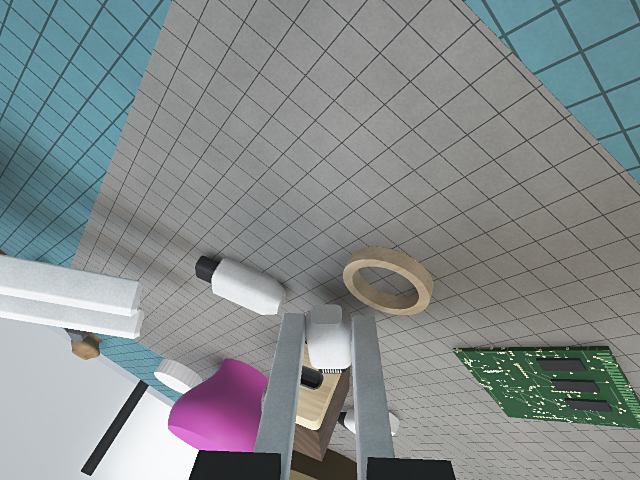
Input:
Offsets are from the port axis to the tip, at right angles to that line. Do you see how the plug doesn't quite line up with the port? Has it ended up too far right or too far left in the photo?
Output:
It's ended up too far right.
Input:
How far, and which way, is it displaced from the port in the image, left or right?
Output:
11 mm right
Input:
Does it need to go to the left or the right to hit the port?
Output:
left
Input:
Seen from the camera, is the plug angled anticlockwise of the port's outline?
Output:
Yes
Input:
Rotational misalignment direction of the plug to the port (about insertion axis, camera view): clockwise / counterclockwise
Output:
counterclockwise
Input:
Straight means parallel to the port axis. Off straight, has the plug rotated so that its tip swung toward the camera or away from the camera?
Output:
Toward the camera
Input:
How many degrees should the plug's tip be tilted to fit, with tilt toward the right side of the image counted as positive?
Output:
-2°
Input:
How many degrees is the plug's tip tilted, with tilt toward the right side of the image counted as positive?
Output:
2°
